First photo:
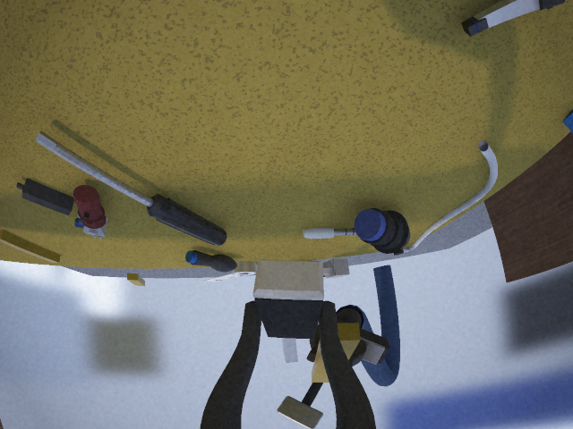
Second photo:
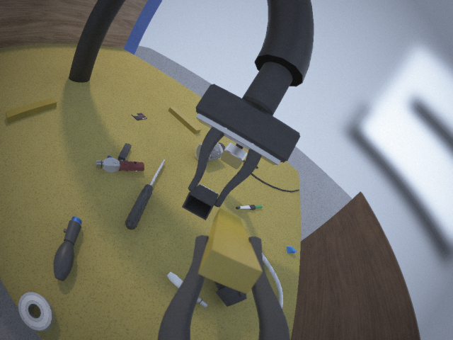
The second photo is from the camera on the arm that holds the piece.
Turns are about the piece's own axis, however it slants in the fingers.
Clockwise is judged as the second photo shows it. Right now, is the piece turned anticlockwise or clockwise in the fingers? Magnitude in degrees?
26.5 degrees clockwise
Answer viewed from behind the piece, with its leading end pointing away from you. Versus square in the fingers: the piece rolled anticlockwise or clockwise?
clockwise
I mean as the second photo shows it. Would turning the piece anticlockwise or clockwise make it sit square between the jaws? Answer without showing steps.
anticlockwise
